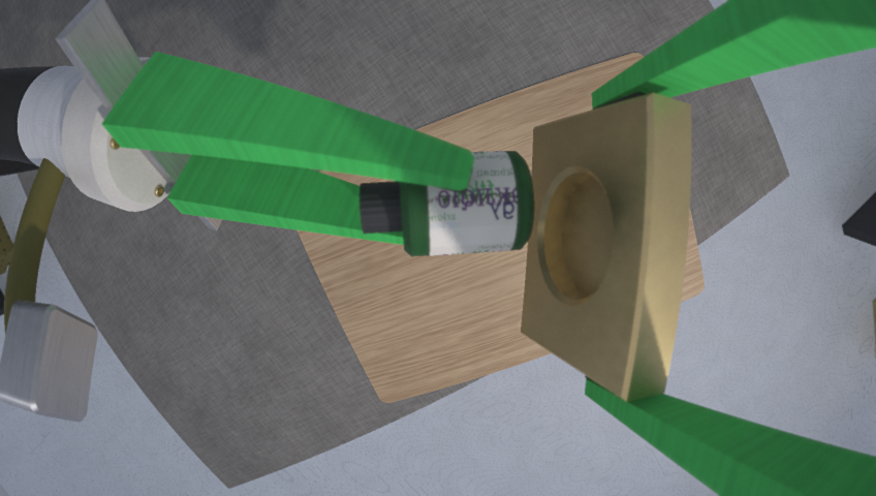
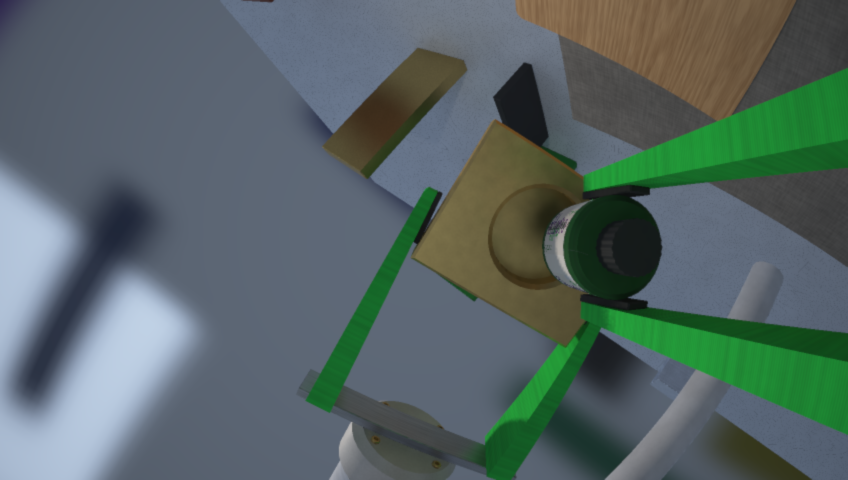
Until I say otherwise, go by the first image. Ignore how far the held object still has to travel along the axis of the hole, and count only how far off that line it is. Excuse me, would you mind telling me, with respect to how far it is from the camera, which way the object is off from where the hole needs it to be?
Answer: Too far from the camera

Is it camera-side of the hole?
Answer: No.

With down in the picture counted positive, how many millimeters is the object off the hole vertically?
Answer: -10.3 mm

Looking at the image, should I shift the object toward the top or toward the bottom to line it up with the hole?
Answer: Shift it toward the bottom of the image.

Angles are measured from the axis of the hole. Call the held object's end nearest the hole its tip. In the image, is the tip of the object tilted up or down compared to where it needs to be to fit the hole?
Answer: up

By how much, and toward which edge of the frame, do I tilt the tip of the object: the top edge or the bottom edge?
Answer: 6° toward the bottom edge

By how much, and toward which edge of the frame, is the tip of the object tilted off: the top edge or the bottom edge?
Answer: 6° toward the top edge

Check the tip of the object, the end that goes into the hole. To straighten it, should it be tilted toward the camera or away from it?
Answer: Away from it

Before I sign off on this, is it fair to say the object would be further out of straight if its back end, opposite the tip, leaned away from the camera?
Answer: Yes

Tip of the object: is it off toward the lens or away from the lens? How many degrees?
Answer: Toward the lens, 12°
